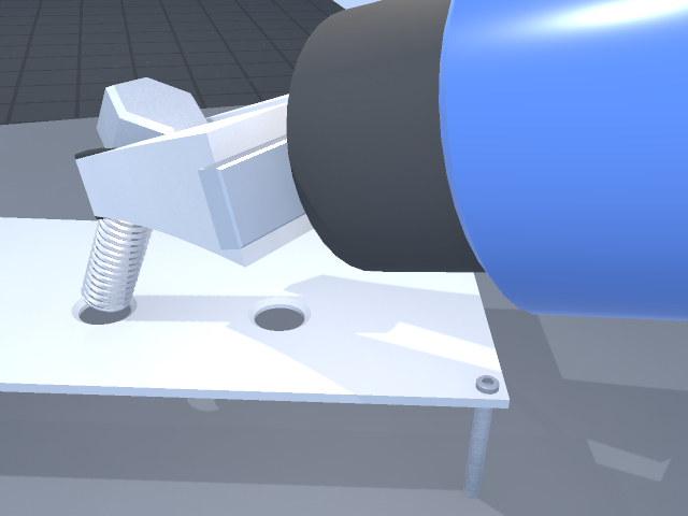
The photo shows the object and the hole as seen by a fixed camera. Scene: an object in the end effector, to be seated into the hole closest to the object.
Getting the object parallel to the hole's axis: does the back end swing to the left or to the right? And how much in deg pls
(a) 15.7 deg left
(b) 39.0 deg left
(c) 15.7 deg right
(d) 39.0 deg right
a

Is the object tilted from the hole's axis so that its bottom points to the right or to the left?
left

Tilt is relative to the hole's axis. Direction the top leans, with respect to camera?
Toward the camera.

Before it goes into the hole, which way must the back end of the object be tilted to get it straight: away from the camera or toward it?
The back end must be tilted 14.3° away from the camera.

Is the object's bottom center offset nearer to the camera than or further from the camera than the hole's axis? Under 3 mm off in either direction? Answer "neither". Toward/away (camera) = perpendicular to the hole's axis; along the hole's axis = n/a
neither
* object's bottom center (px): [106, 296]
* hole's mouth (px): [104, 307]
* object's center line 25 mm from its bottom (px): [122, 236]
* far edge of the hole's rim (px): [103, 294]
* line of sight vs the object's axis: 47.5 deg
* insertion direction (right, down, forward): [-0.04, 0.88, 0.47]
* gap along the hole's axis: 4.8 mm
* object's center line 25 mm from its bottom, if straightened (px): [97, 225]
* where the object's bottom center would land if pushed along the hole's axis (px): [107, 308]
